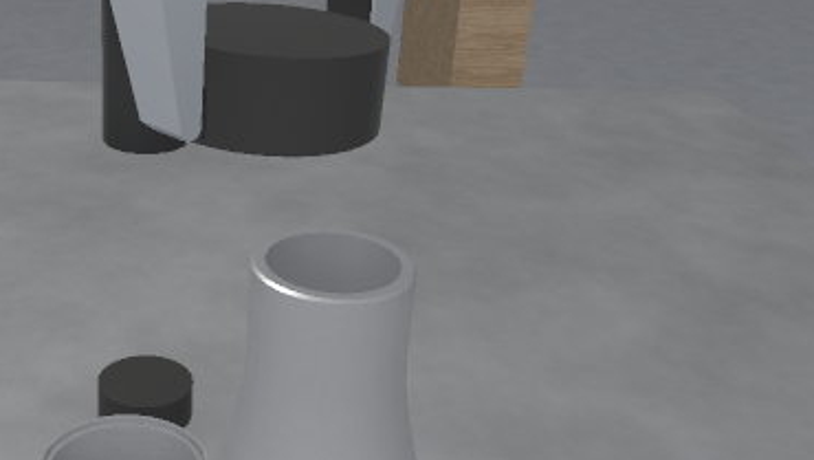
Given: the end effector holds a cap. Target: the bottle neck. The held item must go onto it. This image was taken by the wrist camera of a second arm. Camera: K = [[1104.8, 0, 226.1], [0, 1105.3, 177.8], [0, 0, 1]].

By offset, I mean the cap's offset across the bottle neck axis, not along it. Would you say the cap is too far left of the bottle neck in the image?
Yes
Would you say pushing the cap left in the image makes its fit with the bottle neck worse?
Yes
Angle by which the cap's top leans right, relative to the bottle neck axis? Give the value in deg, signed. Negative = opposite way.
+1.7
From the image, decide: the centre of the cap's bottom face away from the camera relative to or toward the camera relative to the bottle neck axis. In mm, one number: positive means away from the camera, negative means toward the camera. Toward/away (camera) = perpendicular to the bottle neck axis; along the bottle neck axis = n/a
-17.6
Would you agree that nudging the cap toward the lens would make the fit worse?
Yes
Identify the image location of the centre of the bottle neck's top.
[333, 261]
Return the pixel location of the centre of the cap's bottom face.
[265, 118]
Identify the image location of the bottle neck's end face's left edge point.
[254, 255]
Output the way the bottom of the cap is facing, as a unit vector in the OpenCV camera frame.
[-0.07, 0.93, 0.35]
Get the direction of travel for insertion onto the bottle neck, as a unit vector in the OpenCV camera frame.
[-0.04, 0.93, 0.38]
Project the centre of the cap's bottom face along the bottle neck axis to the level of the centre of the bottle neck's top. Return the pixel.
[255, 307]
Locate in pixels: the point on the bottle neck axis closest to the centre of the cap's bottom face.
[347, 86]
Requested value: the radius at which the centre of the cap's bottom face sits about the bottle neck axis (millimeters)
21.0
